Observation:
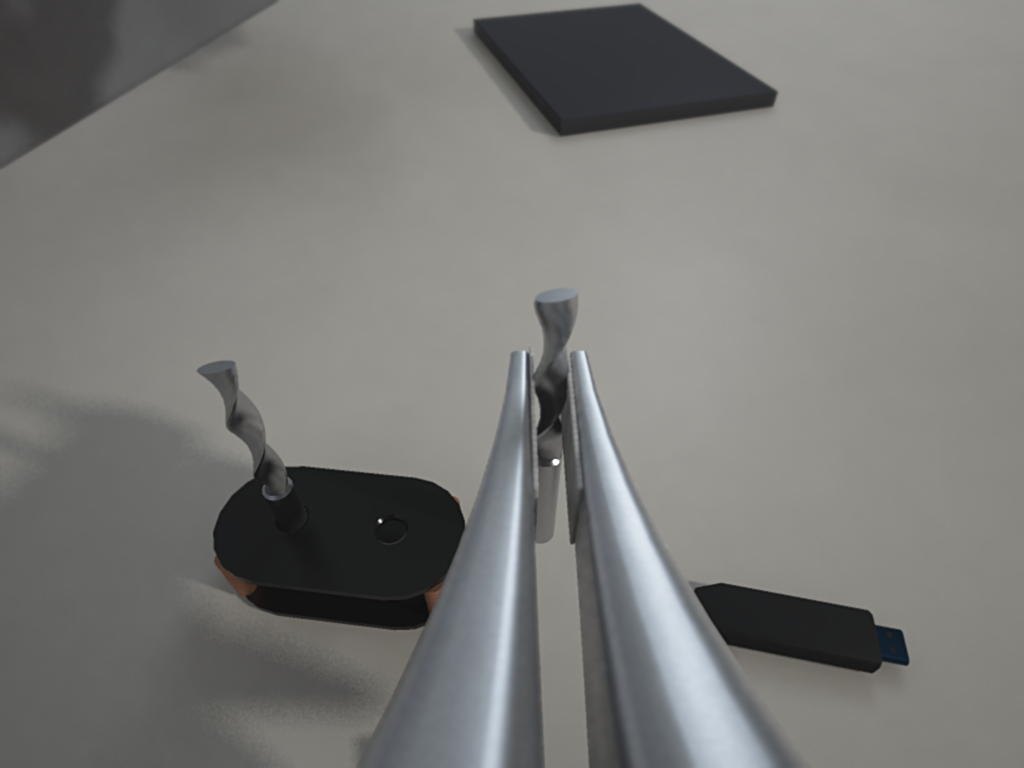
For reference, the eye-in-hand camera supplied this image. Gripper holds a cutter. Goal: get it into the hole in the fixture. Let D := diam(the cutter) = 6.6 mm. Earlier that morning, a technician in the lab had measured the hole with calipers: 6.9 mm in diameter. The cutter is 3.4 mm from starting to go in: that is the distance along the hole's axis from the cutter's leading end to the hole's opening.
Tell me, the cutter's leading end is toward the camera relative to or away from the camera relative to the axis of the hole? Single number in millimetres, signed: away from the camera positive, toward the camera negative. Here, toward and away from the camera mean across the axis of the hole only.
-7.9
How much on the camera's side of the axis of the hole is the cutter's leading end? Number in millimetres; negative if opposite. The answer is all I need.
7.9
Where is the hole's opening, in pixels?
(391, 529)
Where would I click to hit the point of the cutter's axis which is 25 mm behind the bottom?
(544, 467)
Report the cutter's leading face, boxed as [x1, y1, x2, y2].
[528, 522, 551, 542]
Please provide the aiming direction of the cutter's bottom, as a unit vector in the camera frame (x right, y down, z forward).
[0.00, 0.68, 0.73]
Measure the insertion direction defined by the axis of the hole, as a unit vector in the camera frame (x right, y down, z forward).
[0.00, 0.68, 0.73]
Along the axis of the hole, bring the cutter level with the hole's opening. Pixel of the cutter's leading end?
(539, 539)
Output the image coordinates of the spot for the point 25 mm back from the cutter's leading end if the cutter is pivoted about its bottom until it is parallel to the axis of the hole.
(544, 467)
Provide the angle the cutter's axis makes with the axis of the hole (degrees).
0.0
